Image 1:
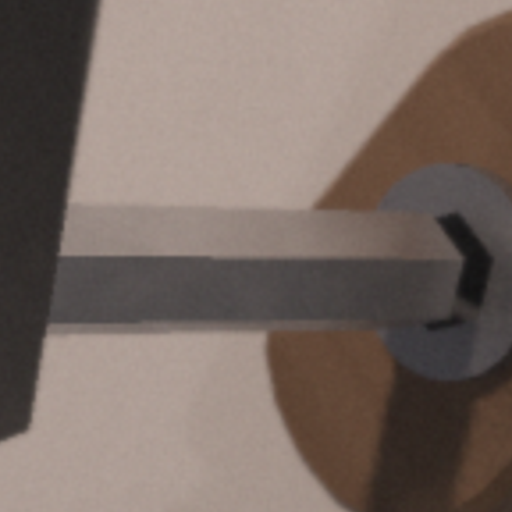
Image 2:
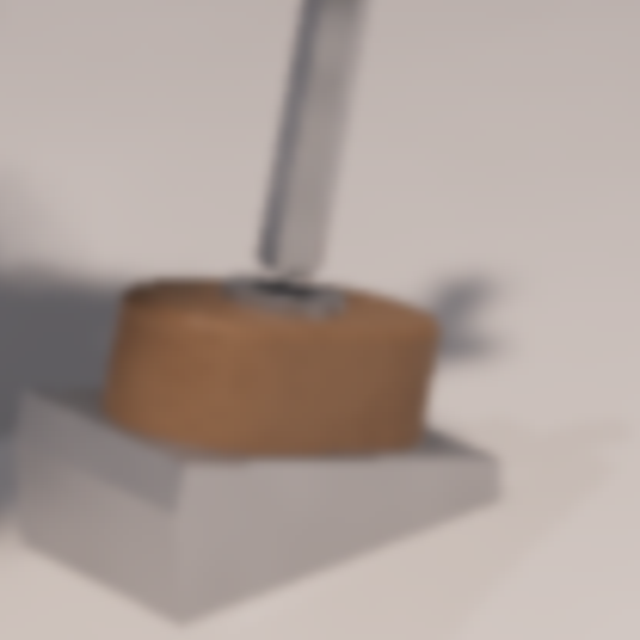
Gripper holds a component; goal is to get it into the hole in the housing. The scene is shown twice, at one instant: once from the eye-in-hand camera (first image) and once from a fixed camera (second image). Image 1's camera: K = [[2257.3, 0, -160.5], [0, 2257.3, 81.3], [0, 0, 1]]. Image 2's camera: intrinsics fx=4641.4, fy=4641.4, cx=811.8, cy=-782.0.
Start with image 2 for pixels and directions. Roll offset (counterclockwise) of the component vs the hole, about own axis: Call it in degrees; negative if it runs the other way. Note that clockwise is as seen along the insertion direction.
0

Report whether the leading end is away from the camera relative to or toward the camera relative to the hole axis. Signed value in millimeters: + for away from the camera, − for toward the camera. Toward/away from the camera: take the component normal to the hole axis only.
0
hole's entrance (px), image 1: [443, 271]
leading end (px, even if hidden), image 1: [420, 271]
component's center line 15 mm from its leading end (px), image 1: [251, 270]
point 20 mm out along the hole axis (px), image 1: [217, 270]
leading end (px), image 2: [287, 270]
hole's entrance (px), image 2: [283, 289]
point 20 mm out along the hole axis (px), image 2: [316, 109]
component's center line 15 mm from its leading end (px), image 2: [312, 134]
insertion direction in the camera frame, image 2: [-0.17, 0.98, -0.06]
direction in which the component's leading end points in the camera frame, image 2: [-0.17, 0.98, -0.06]
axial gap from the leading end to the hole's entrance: 2 mm
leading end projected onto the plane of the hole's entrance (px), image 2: [284, 289]
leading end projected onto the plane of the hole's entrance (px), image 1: [443, 271]
